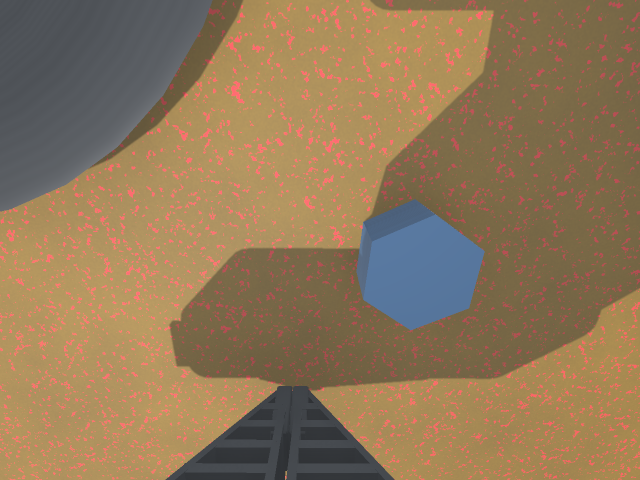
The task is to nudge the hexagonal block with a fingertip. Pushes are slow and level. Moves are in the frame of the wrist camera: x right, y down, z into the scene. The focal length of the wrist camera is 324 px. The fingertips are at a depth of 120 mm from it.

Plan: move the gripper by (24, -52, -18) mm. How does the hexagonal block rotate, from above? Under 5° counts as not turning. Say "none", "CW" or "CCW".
CW
